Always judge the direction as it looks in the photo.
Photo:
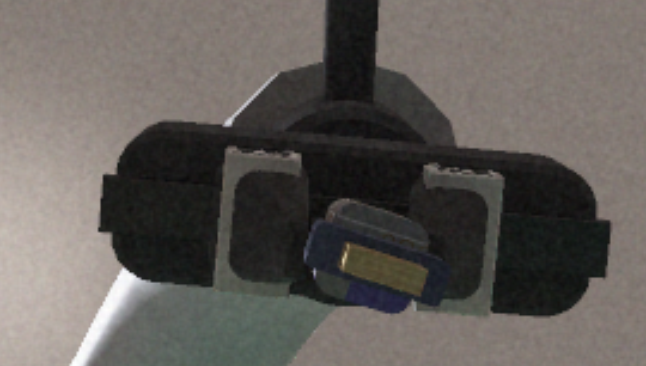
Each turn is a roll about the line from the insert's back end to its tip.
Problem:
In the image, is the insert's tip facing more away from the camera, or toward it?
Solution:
toward

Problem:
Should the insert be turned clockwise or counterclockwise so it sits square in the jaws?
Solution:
counterclockwise

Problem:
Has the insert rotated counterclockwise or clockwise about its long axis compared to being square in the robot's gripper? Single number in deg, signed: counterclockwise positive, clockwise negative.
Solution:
-13
